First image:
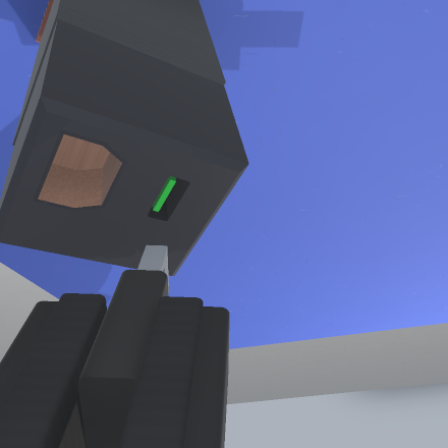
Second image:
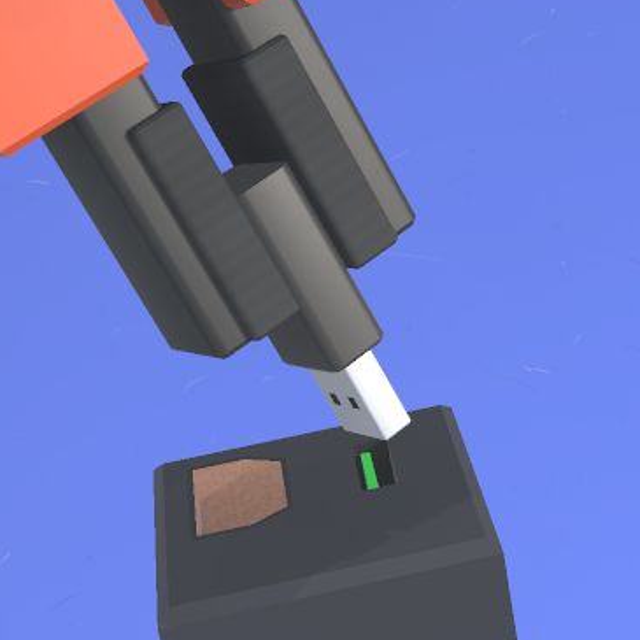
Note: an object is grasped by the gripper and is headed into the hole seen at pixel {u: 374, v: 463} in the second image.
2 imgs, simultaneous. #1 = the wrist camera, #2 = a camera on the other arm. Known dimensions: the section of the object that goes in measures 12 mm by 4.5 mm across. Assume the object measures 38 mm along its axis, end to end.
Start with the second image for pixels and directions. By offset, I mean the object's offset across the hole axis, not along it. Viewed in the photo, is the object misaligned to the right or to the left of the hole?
Right

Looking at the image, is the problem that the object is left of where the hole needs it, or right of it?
It's right of it.

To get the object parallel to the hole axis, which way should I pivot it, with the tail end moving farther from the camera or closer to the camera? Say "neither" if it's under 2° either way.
closer

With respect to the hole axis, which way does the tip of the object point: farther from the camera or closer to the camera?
closer

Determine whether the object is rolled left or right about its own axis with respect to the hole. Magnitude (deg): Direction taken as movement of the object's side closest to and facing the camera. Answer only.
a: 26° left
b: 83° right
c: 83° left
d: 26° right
d

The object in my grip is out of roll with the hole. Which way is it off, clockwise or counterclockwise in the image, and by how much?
Counterclockwise, by 26°.

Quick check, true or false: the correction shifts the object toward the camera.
False

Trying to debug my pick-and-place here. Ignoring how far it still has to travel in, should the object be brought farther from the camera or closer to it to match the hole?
Farther

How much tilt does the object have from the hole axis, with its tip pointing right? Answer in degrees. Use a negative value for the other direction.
+18

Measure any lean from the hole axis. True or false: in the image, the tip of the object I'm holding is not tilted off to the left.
True
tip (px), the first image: (157, 268)
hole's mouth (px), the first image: (168, 199)
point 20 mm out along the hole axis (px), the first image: (176, 270)
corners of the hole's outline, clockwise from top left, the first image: (169, 175), (191, 182), (167, 221), (146, 216)
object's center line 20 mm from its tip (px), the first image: (138, 334)
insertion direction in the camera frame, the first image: [-0.19, -0.63, 0.75]
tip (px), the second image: (378, 426)
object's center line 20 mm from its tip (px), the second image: (304, 299)
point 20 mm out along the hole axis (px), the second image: (350, 337)
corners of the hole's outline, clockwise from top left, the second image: (351, 445), (386, 438), (398, 482), (362, 490)
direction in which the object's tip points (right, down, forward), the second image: [0.46, 0.84, 0.30]
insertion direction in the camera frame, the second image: [0.14, 0.89, 0.43]
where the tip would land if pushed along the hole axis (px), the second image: (391, 498)
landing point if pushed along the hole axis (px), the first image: (154, 230)

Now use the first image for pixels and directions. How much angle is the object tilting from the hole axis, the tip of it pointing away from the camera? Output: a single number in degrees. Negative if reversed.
+16

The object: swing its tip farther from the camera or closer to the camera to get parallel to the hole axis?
closer

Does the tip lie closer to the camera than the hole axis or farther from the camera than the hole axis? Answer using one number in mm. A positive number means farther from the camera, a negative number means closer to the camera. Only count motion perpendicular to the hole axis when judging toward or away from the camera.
+9
